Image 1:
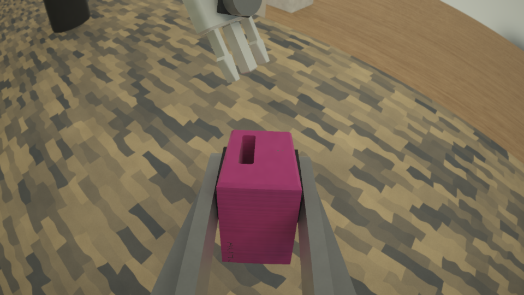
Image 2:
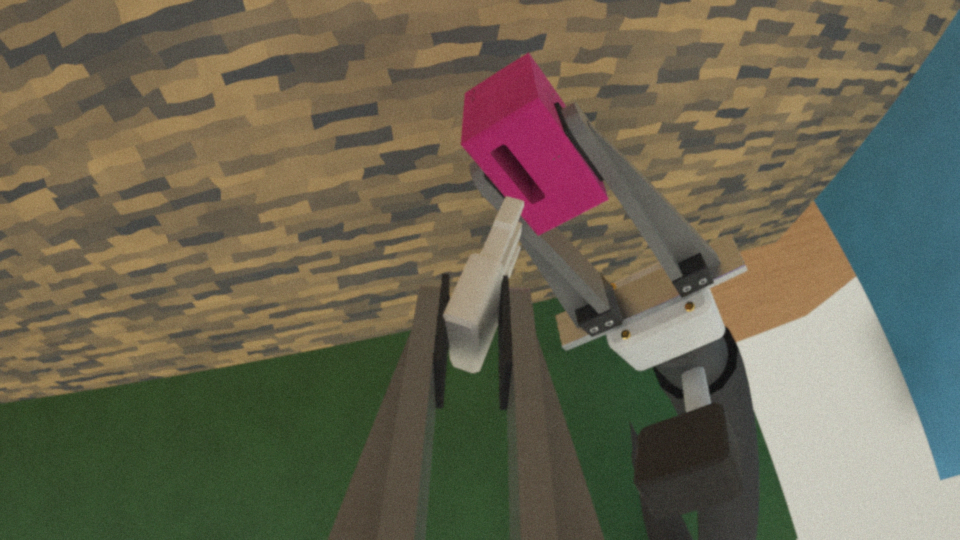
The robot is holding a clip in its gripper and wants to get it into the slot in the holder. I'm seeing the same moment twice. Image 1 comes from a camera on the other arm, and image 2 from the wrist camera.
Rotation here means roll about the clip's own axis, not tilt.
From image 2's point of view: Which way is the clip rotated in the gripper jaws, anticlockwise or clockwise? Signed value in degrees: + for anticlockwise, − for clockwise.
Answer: 2
